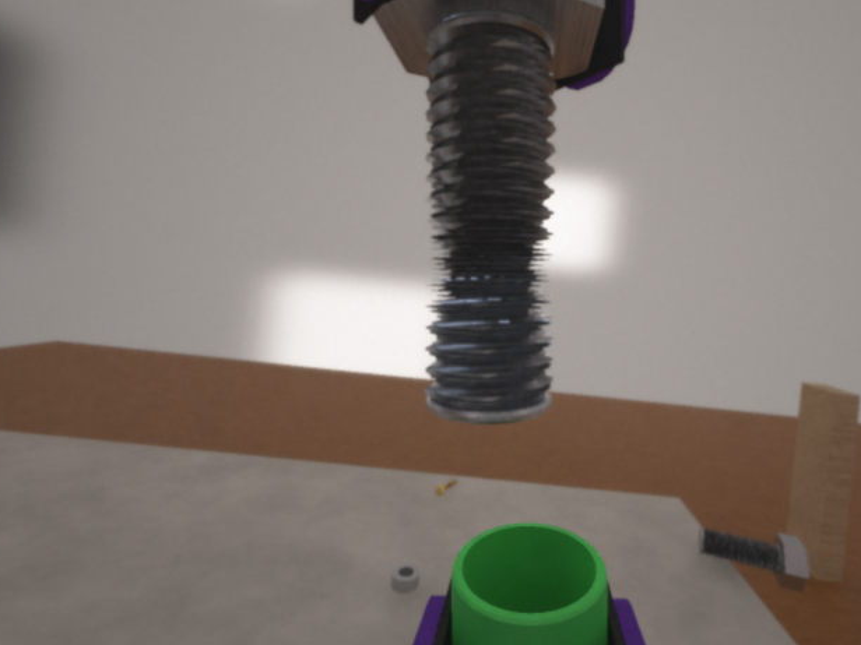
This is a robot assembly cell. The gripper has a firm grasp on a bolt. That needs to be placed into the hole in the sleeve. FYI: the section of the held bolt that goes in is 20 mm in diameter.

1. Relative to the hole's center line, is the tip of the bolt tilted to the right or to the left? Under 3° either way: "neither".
neither

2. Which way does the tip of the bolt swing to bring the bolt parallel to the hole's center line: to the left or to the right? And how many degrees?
Right, 1°
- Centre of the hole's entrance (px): [528, 563]
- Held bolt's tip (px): [489, 404]
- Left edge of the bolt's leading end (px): [430, 404]
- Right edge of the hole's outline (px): [595, 562]
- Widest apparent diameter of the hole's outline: 134 px
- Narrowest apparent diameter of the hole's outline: 86 px
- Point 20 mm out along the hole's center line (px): [528, 435]
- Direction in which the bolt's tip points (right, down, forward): [-0.01, 1.00, 0.02]
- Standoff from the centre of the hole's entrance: 25 mm
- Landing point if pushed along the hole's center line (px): [489, 564]
